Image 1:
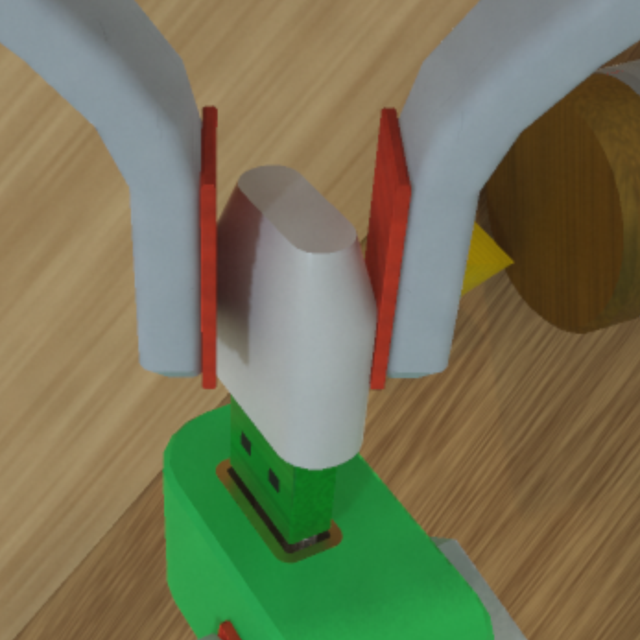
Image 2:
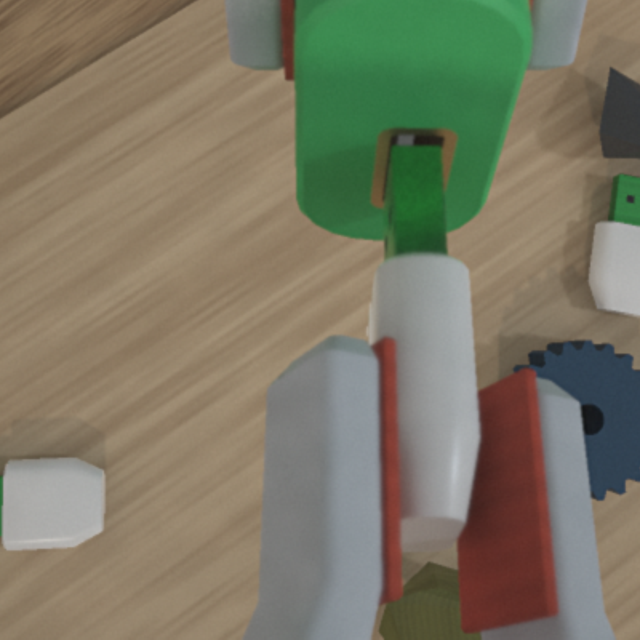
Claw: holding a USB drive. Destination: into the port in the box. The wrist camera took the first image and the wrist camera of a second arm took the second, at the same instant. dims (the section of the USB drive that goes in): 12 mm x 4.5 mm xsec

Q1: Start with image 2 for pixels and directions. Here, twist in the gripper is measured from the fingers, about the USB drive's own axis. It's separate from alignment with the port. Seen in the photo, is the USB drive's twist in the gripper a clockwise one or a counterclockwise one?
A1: It's a counterclockwise twist.

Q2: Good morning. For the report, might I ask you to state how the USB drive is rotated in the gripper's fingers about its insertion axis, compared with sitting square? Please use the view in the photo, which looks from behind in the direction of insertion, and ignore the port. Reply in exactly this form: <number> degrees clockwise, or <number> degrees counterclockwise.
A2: 27 degrees counterclockwise

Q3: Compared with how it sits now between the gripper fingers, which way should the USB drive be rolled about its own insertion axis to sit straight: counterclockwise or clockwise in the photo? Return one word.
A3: clockwise
